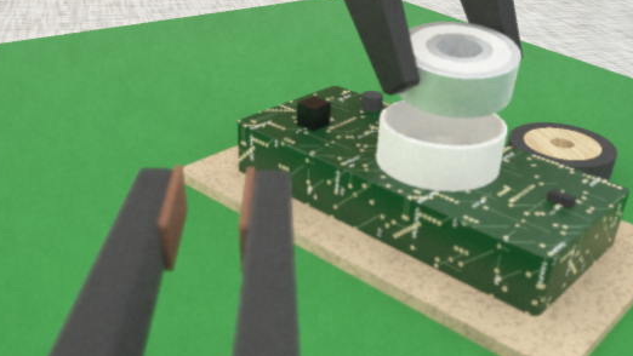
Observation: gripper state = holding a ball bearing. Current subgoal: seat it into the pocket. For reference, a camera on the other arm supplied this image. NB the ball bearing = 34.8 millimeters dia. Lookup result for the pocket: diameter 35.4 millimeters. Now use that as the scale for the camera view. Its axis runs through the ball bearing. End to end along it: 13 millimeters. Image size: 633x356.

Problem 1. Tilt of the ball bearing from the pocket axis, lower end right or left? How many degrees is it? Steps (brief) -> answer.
Lower end at [452, 87]
10 mm back along its center line: [457, 56]
If it were straight, that would be at [456, 54]
The difference has a component of 1.0 px right
At about 3.51 px/mm, that's 1.0 / 3.51 = 0.3 mm
Its top leans asin(0.3 / 10) = 2° that way, so its lower end points left
Answer: left, 2 deg
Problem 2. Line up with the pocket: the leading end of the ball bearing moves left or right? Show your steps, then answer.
Lower end at [452, 87], pocket at [443, 120]
Gap along the axis ≈ 9.6 mm
Pushed straight in, it lands at [447, 117]
Its miss has a component of 4.1 px right
Scale that way ≈ 3.35 px/mm
Offset = 4.1 / 3.35 = 1.2 mm
Answer: left
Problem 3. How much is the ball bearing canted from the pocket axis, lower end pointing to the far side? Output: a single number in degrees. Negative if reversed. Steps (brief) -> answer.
If it were straight, the ball bearing would be seen about 70° from end-on
It's seen about 61° from end-on
Its top leans 70 - 61 = 9° to the near side, so its lower end points to the far side
Answer: 9
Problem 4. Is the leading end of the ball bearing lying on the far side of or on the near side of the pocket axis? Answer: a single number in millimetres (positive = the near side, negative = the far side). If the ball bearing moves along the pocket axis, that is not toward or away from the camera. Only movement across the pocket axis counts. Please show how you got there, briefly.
Lower end at [452, 87], pocket at [443, 120]
Gap along the axis ≈ 9.6 mm
Pushed straight in, it lands at [447, 117]
Its miss has a component of 3.9 px to the far side
Scale that way ≈ 1.27 px/mm
Offset = 3.9 / 1.27 = 3.1 mm
Answer: -3.1
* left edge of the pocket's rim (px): [384, 113]
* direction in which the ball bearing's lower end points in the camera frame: [-0.03, 0.77, 0.64]
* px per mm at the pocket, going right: 3.4
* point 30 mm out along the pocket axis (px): [457, 21]
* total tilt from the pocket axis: 9 deg
